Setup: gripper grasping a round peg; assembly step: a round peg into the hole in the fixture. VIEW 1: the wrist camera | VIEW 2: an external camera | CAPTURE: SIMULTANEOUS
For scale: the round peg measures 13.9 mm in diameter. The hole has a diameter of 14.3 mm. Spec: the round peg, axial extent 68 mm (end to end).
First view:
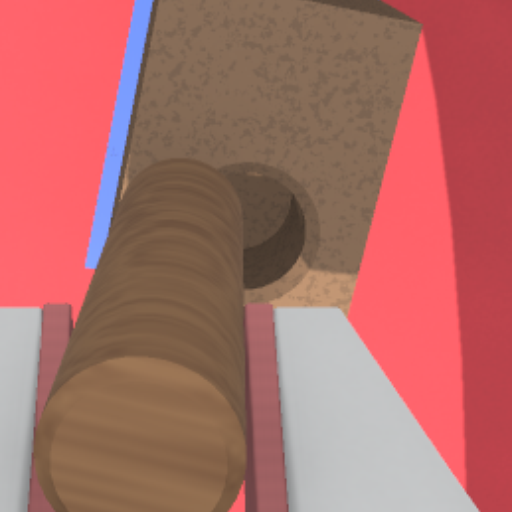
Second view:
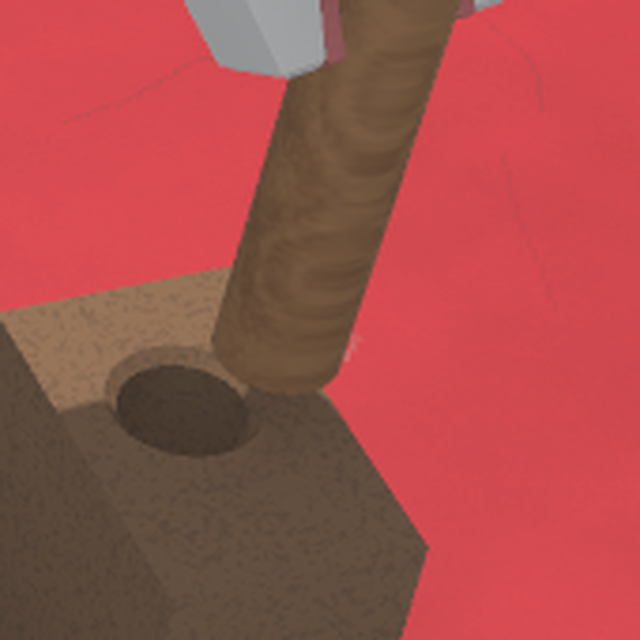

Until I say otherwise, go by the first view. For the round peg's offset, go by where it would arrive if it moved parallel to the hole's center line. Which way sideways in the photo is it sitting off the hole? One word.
left

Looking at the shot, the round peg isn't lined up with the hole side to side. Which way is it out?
Left

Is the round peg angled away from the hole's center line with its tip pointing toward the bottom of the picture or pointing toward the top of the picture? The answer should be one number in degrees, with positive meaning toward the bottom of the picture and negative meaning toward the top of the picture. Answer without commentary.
0

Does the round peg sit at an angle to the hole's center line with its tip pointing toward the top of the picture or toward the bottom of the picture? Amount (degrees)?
0°

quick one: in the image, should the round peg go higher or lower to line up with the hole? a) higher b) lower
b

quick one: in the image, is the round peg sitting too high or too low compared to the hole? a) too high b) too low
a

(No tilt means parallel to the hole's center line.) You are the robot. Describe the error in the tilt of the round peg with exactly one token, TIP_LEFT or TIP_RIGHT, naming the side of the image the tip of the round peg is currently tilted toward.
TIP_RIGHT
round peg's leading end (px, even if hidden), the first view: (180, 216)
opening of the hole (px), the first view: (246, 235)
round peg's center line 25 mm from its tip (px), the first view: (170, 279)
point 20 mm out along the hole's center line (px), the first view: (258, 285)
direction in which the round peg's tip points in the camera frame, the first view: [0.06, -0.32, 0.95]
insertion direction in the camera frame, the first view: [0.00, -0.32, 0.95]
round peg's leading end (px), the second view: (273, 359)
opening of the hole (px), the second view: (185, 400)
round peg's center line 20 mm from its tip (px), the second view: (320, 209)
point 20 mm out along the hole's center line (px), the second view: (219, 254)
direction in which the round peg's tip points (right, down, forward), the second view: [-0.12, 0.63, 0.77]
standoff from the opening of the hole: 5 mm
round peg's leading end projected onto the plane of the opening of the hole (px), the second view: (263, 398)
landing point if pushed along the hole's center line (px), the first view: (179, 205)

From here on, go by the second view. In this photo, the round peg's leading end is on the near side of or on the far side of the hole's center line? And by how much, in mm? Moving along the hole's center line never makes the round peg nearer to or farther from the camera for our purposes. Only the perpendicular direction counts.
3 mm to the far side

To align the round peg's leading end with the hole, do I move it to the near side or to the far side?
near side

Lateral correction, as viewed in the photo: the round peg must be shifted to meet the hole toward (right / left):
Left

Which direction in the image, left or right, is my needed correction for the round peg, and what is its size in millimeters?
Left, 8 mm
